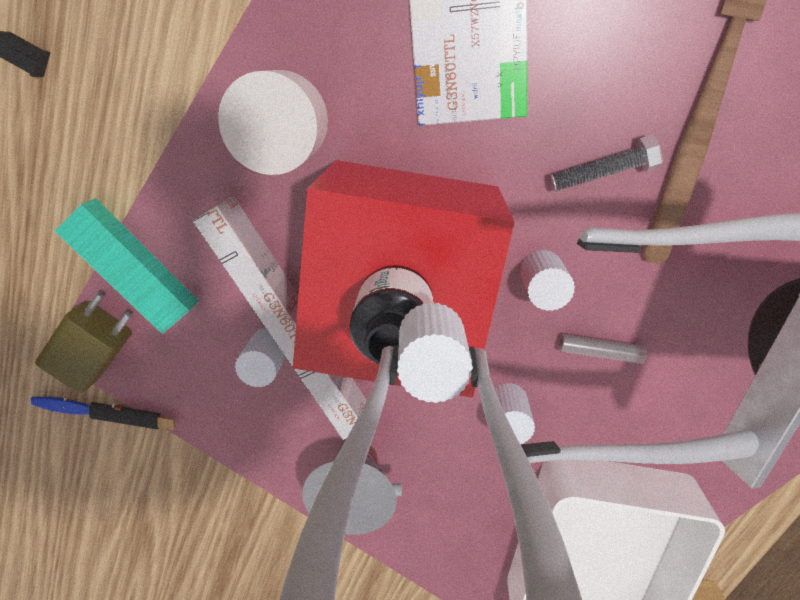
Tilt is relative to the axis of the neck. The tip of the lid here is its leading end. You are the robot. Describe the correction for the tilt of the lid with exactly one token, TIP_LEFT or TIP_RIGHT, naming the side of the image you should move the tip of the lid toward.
TIP_RIGHT
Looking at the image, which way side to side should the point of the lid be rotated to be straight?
Right
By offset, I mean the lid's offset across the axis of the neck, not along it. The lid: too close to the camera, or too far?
Too close
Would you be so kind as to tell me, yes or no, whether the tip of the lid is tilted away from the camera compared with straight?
Yes
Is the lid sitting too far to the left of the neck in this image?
No
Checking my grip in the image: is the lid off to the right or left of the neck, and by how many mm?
Right, 16 mm
